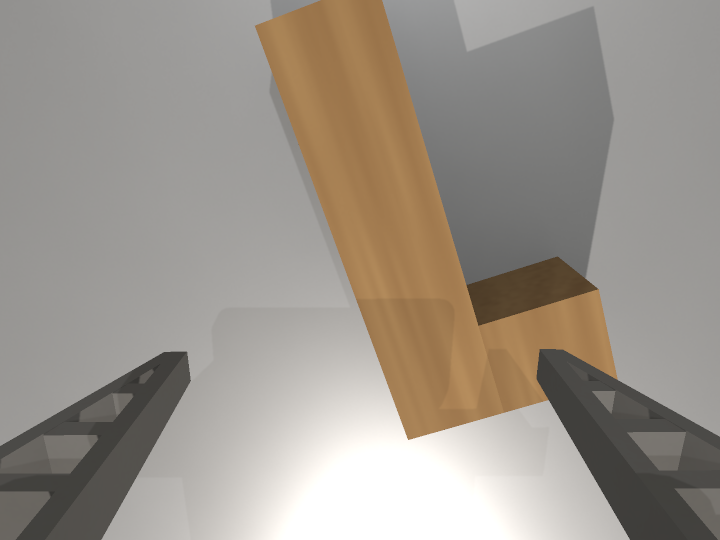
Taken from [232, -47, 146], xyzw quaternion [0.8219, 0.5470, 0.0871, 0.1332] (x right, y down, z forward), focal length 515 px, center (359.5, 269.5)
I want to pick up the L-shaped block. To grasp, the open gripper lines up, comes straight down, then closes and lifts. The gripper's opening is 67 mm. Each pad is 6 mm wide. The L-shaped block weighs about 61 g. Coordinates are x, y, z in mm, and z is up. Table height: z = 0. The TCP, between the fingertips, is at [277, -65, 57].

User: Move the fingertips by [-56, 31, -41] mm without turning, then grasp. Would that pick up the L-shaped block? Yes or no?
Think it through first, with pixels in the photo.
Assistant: Open fingertips: [247, 31] and [540, 28]
Their height above the table: 16 mm
Way in: clear.
The fingers overlap it by 12 mm from their tips.
Width at the pads: 27 mm
Once gripped, the pads press on it about 10° from head-on.
Weight: about 61 g
Center of mass: [423, 252], 59 mm horizontally from the middle of where it's gripped
The pads can hold that.
Answer: Yes
